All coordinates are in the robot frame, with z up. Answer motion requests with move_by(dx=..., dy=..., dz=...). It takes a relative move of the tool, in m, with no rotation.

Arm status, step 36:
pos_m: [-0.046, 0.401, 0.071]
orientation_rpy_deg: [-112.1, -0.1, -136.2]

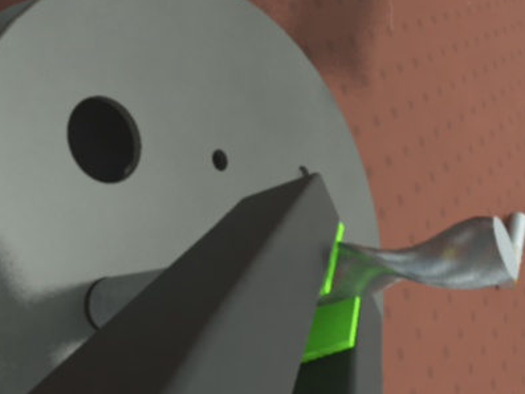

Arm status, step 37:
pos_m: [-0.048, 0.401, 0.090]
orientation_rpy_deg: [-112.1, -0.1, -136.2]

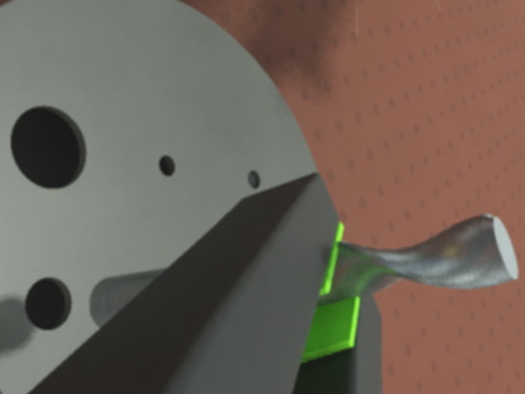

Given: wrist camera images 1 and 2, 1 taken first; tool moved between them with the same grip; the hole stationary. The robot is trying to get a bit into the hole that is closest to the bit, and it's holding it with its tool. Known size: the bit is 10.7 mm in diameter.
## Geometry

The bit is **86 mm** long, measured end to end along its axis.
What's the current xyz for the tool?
[-0.048, 0.401, 0.090]
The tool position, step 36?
[-0.046, 0.401, 0.071]
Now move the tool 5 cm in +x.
move_by(dx=0.050, dy=0.000, dz=0.000)
